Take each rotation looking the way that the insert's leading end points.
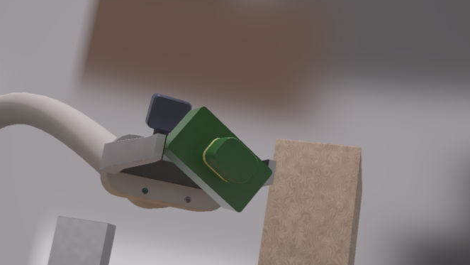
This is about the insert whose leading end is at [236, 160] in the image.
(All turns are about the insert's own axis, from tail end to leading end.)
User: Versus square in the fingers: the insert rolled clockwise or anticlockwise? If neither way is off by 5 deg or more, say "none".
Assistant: anticlockwise
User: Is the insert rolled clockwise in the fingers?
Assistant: no
